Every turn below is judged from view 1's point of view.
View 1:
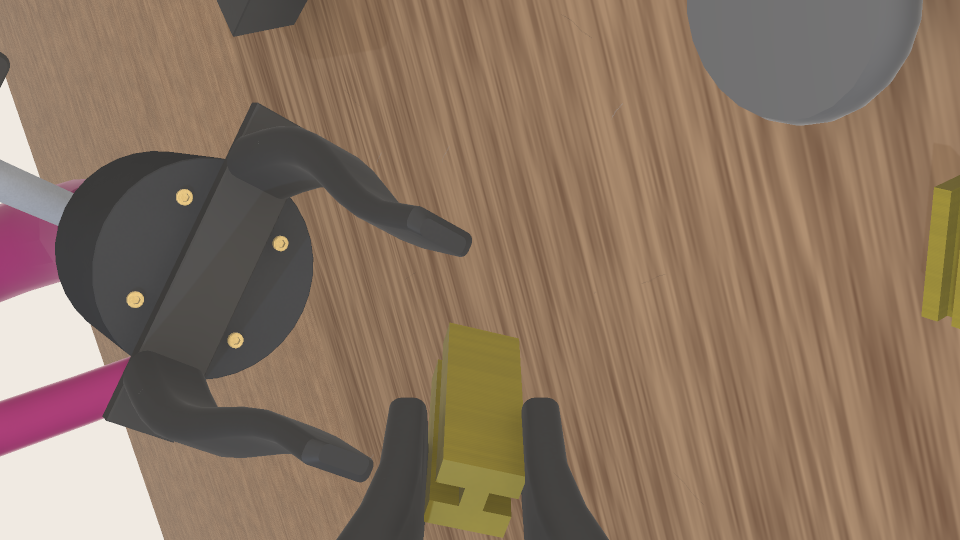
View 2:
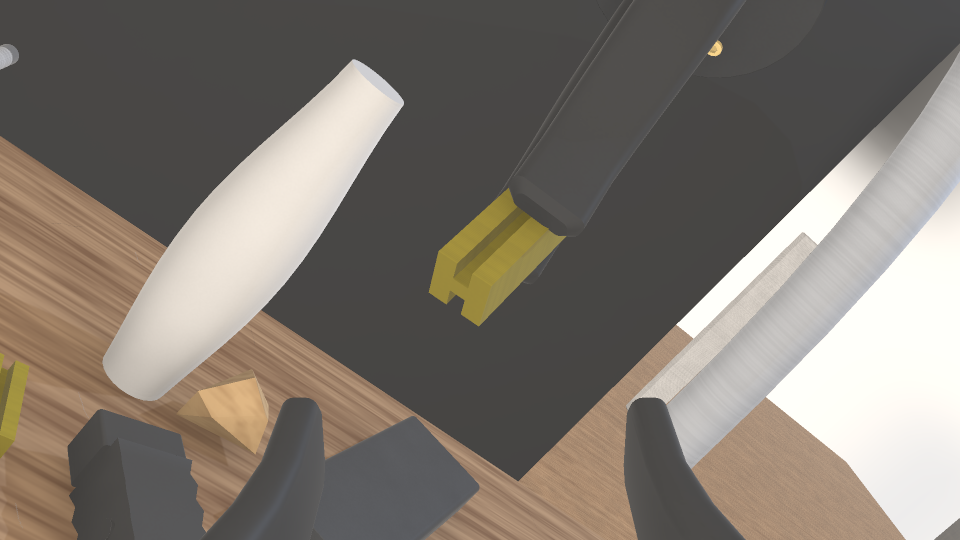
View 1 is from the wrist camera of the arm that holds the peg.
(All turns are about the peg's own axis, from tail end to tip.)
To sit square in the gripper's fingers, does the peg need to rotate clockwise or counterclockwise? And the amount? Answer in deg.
counterclockwise, 15.6°
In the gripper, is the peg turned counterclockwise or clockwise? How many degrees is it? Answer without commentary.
clockwise, 15.6°
